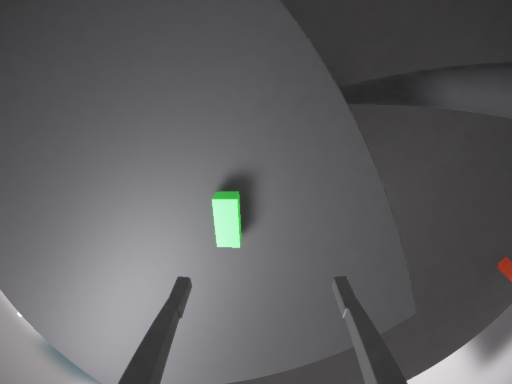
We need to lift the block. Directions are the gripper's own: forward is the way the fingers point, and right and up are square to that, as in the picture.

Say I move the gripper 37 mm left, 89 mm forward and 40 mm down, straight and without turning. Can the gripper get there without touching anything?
Yes.
